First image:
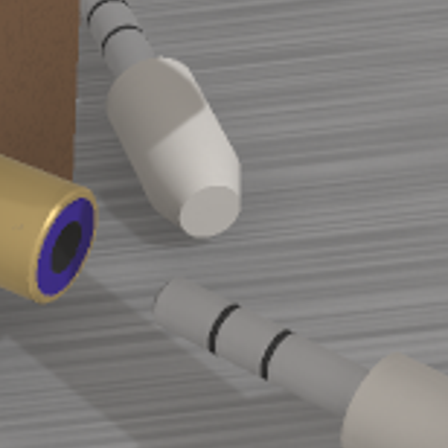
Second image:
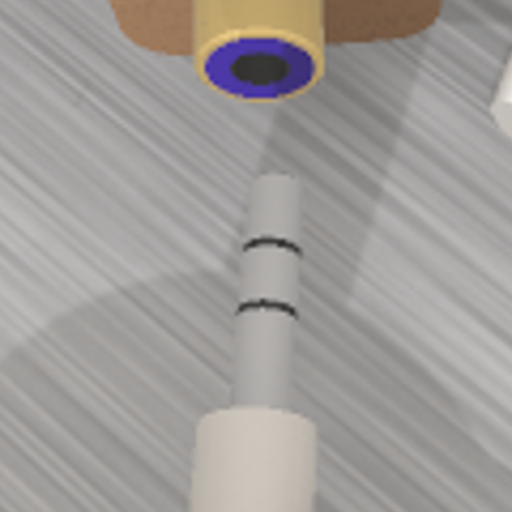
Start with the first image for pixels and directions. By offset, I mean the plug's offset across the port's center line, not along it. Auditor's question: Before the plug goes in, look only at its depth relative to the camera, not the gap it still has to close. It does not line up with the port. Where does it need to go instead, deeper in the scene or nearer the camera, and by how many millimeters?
Nearer the camera, 2.8 mm

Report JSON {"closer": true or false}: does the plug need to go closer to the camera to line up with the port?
{"closer": true}

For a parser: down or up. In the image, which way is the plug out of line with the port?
down

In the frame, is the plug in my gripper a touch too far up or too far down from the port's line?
down

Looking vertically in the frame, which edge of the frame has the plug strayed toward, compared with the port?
The bottom edge

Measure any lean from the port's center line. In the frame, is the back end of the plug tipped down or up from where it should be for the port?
down

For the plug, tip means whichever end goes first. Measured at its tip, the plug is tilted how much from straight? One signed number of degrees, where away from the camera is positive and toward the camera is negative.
+4°

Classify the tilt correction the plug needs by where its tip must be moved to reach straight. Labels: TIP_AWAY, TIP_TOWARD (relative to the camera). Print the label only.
TIP_TOWARD

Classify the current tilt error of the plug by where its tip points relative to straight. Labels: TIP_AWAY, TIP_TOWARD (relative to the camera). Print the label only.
TIP_AWAY
